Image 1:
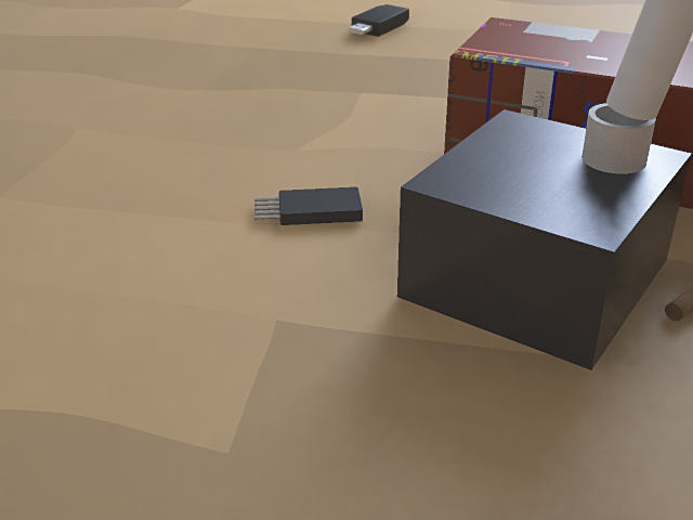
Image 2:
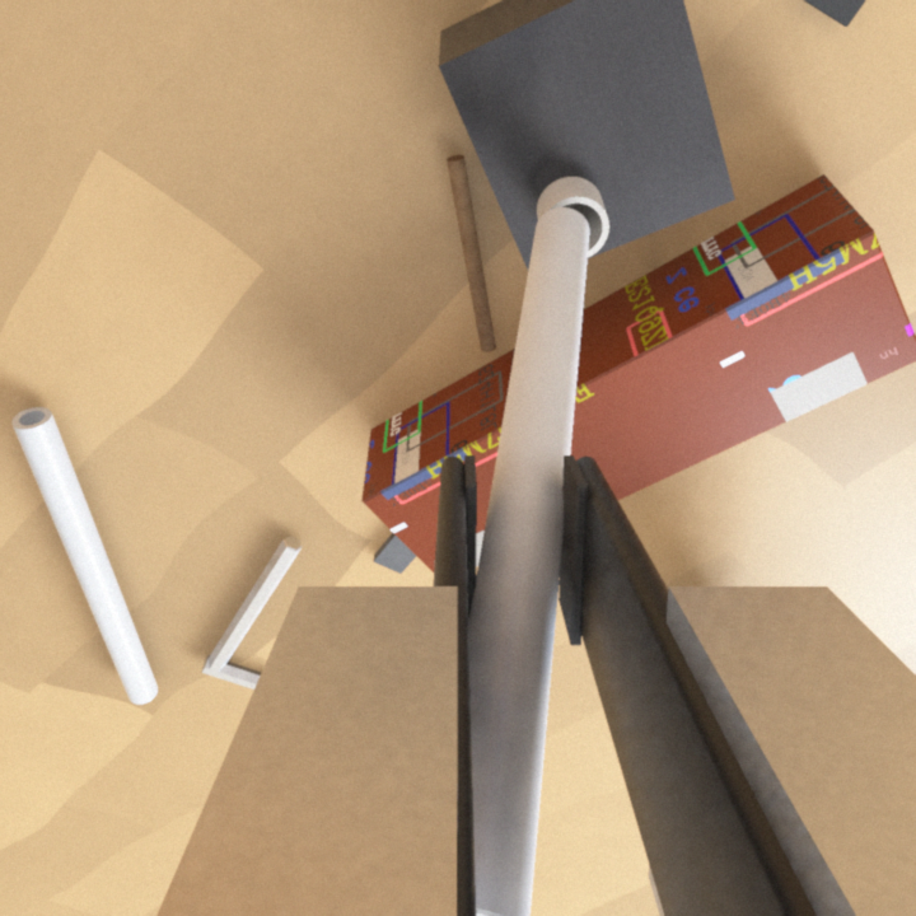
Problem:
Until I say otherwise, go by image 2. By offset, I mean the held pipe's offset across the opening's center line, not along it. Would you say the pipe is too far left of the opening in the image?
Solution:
Yes
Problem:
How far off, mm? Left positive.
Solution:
3 mm
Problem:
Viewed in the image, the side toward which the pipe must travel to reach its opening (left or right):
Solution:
Right
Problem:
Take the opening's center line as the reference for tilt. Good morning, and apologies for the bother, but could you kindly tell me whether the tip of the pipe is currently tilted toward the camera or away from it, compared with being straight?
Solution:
Toward
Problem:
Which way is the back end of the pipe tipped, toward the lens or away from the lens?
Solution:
Away from the lens
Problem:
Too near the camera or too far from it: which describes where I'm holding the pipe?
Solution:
Too near the camera.
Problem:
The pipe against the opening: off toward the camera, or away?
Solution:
toward the camera
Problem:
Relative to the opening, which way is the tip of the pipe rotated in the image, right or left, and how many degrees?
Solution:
Right, 10 degrees
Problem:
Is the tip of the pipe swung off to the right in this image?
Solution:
Yes.
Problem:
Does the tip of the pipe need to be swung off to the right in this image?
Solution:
No.
